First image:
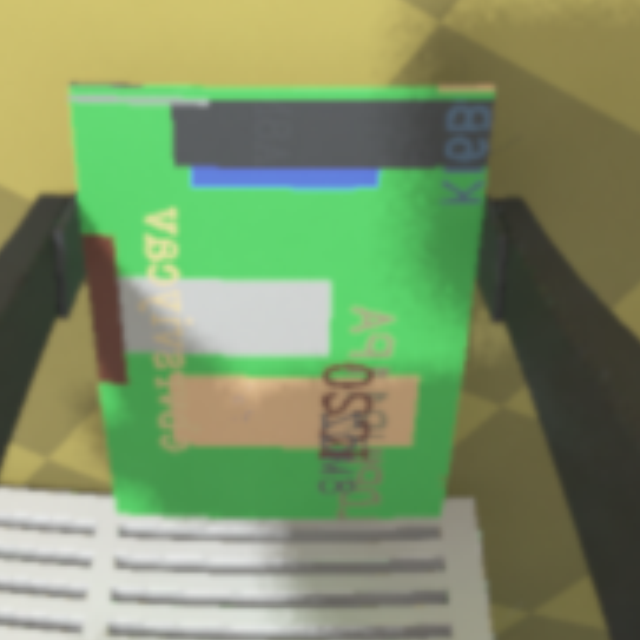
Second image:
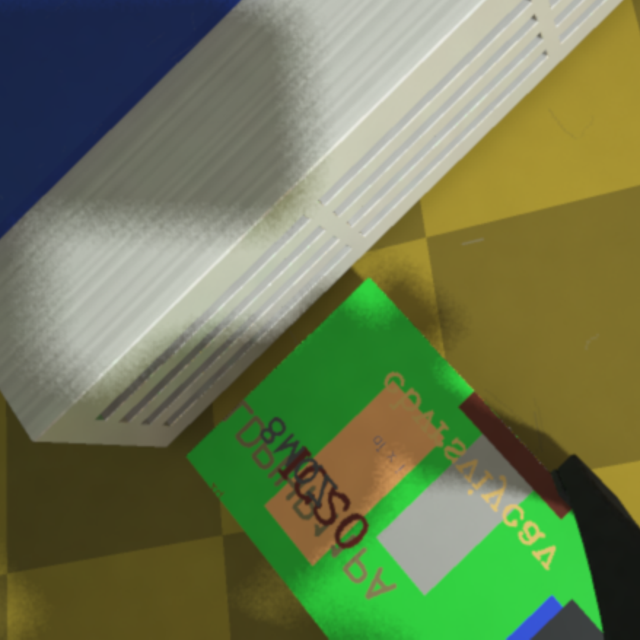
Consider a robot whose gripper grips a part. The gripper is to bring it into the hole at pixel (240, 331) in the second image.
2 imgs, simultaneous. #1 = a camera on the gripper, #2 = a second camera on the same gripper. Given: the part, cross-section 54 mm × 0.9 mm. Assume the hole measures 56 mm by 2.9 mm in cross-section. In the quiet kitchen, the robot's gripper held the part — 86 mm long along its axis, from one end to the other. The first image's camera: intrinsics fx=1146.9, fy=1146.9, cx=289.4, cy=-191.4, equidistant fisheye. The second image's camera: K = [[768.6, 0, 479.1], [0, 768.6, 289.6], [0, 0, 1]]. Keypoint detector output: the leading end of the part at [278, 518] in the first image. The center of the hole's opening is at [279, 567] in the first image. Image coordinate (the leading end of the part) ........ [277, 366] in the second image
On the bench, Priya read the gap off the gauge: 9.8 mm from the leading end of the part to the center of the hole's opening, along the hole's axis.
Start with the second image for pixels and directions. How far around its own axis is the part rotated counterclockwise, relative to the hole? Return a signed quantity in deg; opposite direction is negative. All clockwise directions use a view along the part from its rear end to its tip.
0
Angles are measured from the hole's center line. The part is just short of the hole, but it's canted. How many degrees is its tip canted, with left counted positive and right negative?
+2°
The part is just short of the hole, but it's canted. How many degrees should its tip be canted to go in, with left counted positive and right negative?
-2°
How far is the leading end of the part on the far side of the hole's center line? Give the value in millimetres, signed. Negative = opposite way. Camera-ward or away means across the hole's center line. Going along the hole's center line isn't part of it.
4
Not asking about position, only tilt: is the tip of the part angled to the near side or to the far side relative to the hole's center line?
near side
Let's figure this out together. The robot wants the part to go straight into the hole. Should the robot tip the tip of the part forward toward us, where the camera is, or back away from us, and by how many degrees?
Back away from us, 5 degrees.
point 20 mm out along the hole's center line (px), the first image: [280, 506]
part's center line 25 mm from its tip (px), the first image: [279, 422]
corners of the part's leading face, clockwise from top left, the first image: [125, 511], [432, 514], [433, 518], [124, 515]
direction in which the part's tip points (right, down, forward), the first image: [-0.01, 0.96, 0.28]
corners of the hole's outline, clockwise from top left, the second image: [141, 423], [333, 236], [339, 240], [150, 424]
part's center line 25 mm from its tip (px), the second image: [353, 455]
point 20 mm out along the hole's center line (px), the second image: [296, 400]
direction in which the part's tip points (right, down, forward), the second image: [-0.68, -0.70, 0.23]
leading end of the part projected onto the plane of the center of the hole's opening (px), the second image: [251, 334]
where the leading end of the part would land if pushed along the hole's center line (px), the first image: [278, 547]
